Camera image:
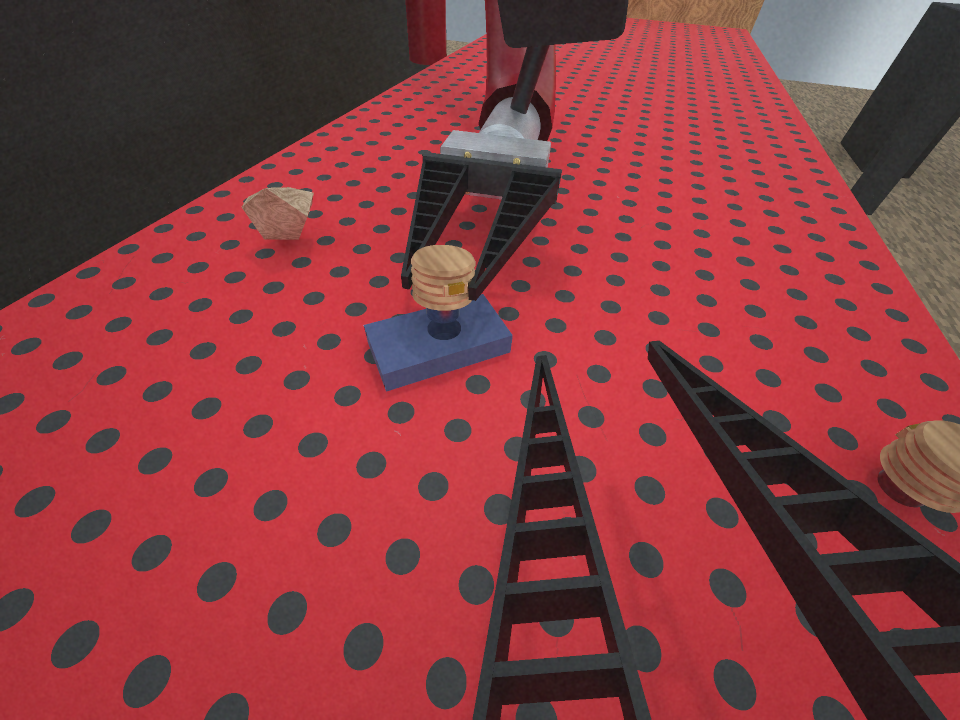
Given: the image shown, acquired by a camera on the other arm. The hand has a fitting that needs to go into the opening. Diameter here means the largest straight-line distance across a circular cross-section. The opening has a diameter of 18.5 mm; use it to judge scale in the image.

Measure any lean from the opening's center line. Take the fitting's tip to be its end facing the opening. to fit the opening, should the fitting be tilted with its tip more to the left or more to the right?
right
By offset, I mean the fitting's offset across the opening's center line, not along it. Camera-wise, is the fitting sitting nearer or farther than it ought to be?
farther
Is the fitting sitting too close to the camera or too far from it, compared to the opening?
Too far
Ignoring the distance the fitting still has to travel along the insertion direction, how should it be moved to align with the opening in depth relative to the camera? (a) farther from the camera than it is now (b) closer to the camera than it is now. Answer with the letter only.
b
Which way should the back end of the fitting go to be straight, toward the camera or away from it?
Toward the camera, by 8°.
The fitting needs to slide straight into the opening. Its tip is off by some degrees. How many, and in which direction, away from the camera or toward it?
8 degrees, toward the camera.
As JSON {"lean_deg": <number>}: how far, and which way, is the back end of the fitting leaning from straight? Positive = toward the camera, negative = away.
{"lean_deg": -8}
